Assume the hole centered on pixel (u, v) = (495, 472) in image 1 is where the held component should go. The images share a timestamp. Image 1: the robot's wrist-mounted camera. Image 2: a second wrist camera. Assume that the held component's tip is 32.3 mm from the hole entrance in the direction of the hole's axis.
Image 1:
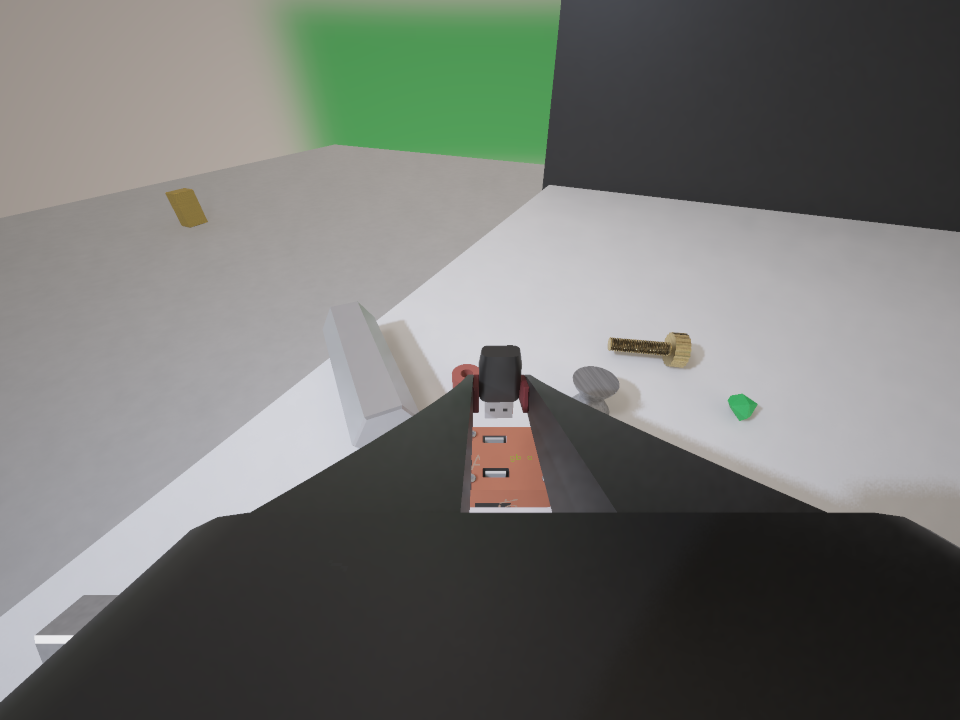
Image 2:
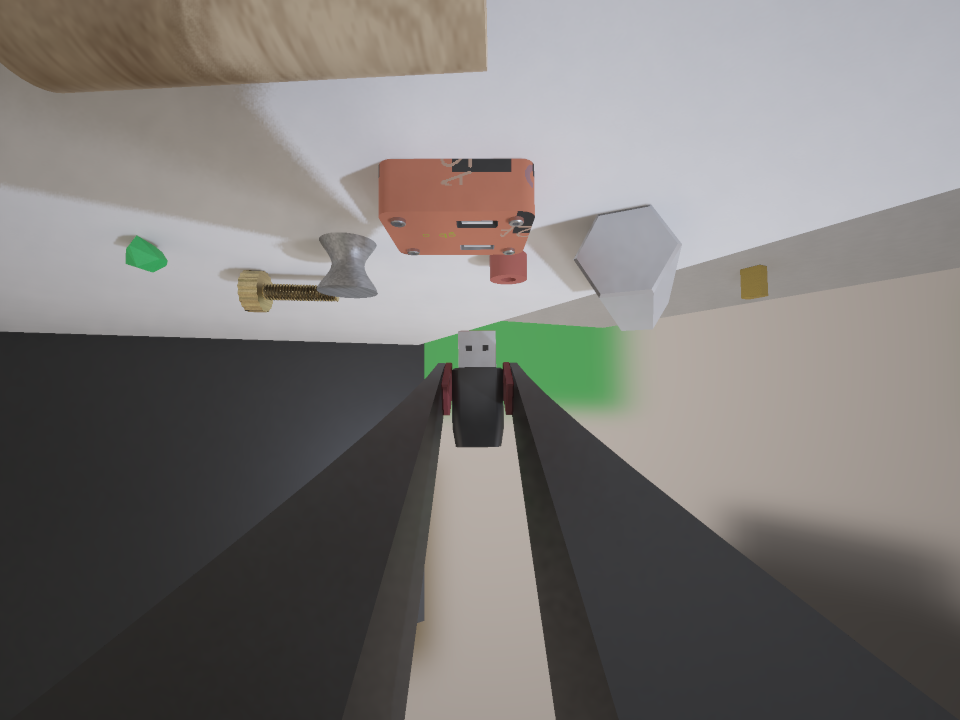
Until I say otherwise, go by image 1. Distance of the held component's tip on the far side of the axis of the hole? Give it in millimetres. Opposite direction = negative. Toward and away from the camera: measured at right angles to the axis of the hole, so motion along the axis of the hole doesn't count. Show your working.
Image 1: tip at (498, 414), hole at (495, 472)
Image 2: tip at (476, 331), hole at (477, 224)
Let g be the gap along the axis, d the offset away from image 1's camera, and s the offset to the right in image 1
s ≈ -0.2 mm
In image 1 it looks 24.2 mm out along the axis: 0.55 g + 0.83 d = 24.2
In image 2 it looks 32.7 mm out along the axis: 0.92 g + 0.39 d - 0.03 s = 32.7
Solving: g = 32.2 mm, d = 7.8 mm
Answer: 7.8

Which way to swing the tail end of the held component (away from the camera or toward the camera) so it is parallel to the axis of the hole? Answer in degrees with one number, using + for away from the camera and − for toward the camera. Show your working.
If it were straight, the held component would be seen about 42° from end-on
It's seen about 39° from end-on
Its tail end leans 42 - 39 = 3° toward the camera, so its tip points away from the camera
Answer: 3
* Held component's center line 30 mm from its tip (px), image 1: (500, 363)
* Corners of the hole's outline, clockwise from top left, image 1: (482, 467), (509, 467), (509, 477), (482, 477)
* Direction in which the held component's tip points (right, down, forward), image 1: [0.01, 0.74, 0.68]
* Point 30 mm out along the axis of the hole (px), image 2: (478, 320)
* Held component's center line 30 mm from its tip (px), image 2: (478, 425)
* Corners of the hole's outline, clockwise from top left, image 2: (456, 220), (498, 220), (497, 227), (457, 228)
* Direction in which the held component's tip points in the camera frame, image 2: [-0.02, -0.99, 0.10]
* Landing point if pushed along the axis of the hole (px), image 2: (476, 233)
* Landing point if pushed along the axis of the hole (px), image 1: (496, 459)

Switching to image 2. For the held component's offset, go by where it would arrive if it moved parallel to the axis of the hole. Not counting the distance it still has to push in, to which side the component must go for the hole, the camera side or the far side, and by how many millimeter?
To the camera side, 7.5 mm.

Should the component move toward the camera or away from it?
toward

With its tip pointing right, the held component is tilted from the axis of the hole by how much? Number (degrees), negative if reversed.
0

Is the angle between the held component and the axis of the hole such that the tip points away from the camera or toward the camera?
Away

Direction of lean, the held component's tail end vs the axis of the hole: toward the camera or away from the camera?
Toward
